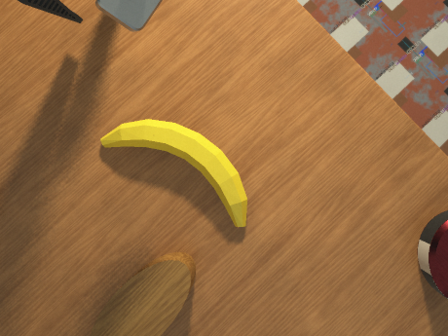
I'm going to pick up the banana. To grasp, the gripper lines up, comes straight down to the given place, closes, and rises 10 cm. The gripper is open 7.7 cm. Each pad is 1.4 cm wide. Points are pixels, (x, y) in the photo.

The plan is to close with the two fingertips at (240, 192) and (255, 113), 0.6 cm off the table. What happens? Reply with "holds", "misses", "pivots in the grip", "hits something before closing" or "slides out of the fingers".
hits something before closing
